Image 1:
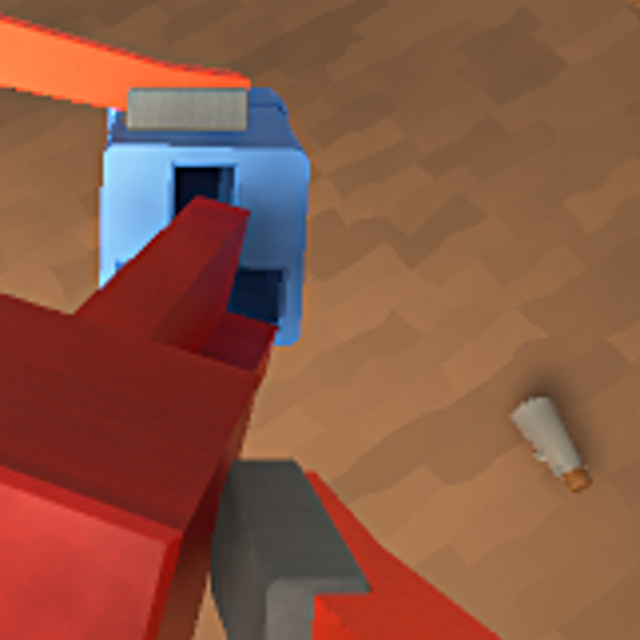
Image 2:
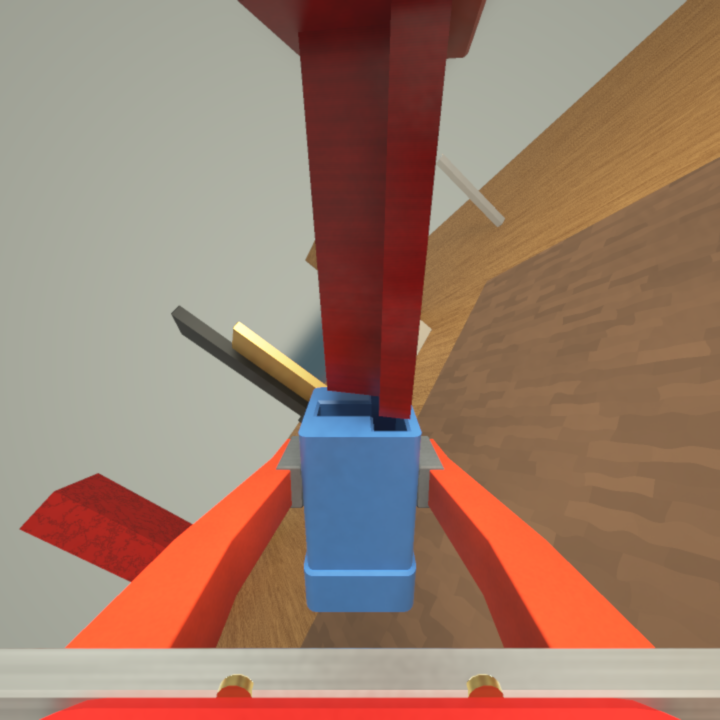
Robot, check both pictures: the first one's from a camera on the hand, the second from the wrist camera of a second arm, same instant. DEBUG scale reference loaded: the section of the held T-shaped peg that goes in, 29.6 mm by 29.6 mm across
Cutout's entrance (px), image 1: (202, 246)
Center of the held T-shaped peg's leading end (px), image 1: (205, 278)
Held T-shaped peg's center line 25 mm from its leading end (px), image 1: (175, 317)
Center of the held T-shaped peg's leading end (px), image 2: (370, 386)
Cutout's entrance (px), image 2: (360, 407)
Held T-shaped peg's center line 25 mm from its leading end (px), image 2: (371, 323)
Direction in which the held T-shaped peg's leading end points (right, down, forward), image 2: [0.01, 0.85, 0.52]
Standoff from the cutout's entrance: 8 mm
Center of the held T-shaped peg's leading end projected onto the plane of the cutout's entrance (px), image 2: (370, 407)
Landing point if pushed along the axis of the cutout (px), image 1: (204, 265)
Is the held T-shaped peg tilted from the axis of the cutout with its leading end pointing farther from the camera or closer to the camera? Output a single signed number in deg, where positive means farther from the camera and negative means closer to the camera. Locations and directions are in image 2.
13
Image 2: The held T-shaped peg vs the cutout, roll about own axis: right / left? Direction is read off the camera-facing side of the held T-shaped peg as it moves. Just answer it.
Left
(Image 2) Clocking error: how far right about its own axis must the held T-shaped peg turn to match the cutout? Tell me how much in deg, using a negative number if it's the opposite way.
11
